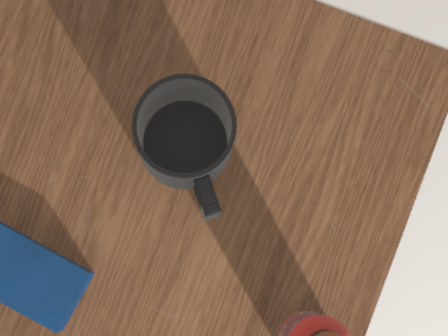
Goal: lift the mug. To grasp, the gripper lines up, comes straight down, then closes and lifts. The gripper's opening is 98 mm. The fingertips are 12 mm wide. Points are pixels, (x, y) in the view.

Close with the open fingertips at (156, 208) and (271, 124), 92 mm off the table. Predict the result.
The fingers miss it, and close on air.
